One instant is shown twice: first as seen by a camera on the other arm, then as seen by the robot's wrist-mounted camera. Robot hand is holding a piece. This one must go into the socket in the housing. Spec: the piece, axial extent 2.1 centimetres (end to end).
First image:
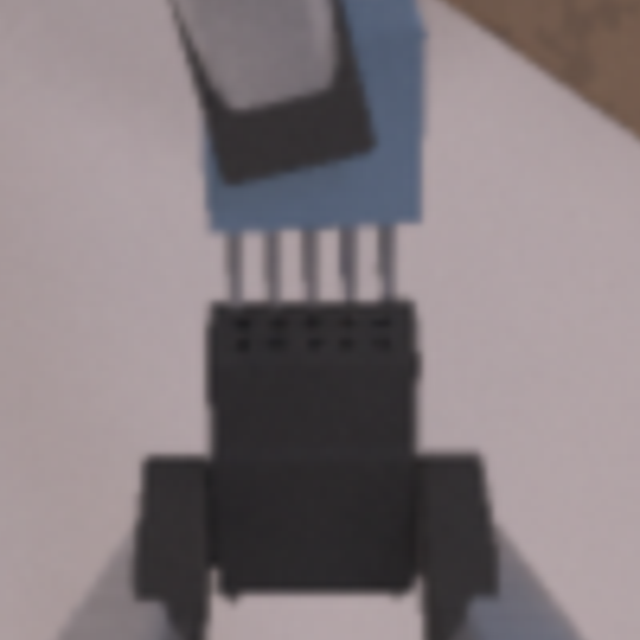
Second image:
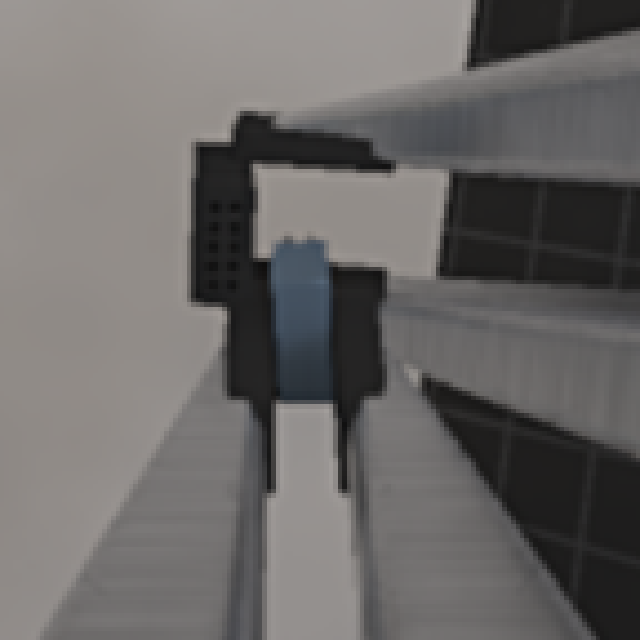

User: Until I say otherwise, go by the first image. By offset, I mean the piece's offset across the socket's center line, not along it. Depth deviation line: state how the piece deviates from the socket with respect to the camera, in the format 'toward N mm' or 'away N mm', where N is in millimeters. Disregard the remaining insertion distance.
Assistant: toward 9 mm
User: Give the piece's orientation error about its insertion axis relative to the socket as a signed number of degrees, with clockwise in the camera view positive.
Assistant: -5.1°
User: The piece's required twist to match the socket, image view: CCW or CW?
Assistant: CW
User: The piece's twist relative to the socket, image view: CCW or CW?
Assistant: CCW
